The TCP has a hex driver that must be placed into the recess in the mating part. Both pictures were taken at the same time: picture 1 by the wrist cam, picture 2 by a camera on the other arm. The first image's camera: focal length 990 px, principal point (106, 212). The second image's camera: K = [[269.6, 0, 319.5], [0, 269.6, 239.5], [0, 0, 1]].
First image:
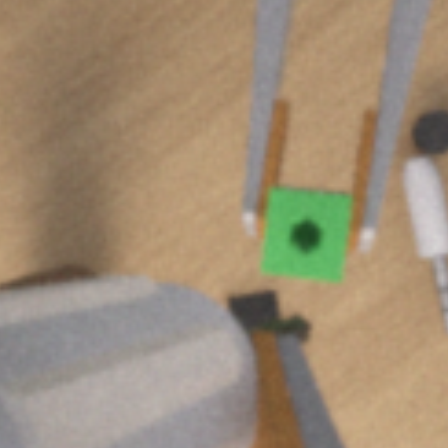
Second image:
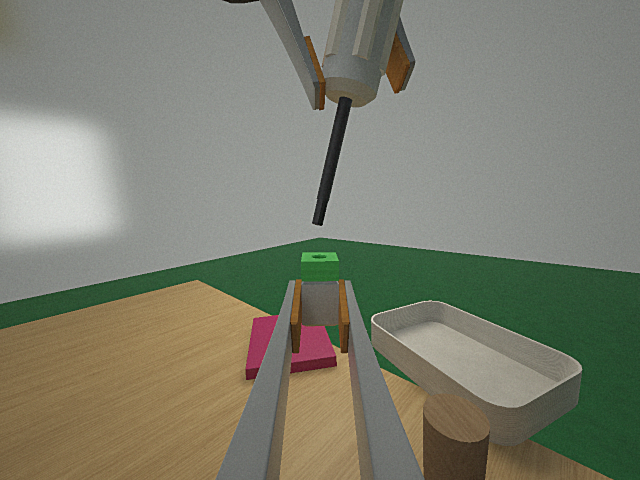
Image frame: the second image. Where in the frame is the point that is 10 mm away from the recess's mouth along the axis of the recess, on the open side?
(319, 229)

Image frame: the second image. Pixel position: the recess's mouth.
(319, 256)

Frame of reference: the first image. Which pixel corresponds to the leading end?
(297, 329)

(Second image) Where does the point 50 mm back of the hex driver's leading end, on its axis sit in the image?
(347, 93)

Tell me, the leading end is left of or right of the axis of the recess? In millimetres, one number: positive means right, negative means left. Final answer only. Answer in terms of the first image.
-0.8

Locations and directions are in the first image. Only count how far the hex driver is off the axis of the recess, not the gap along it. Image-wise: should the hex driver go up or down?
Up

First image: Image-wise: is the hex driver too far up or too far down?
Too far down

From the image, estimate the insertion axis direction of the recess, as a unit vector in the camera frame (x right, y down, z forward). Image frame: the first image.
[0.23, -0.05, 0.97]

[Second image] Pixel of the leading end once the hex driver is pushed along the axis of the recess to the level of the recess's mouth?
(317, 249)

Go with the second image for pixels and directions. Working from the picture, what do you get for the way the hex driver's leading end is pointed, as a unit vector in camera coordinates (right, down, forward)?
[-0.22, 0.96, 0.17]

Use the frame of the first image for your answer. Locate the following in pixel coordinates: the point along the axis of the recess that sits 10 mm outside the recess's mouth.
(303, 240)

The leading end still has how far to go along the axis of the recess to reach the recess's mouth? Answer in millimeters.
10.0 mm

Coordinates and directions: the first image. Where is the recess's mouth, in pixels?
(305, 235)

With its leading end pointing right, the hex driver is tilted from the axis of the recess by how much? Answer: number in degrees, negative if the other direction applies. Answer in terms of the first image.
13

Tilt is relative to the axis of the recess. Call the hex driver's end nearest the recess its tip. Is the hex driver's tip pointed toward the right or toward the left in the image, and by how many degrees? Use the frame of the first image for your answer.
Toward the right, 13°

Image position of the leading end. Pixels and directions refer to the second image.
(317, 224)

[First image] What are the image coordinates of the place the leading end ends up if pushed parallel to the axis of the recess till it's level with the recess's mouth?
(299, 319)

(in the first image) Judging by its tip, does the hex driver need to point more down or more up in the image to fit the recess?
up

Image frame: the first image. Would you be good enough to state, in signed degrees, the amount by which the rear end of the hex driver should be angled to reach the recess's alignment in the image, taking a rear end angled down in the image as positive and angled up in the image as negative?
+2°

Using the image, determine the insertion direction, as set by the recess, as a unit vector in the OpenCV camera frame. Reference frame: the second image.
[0.01, 0.99, 0.17]
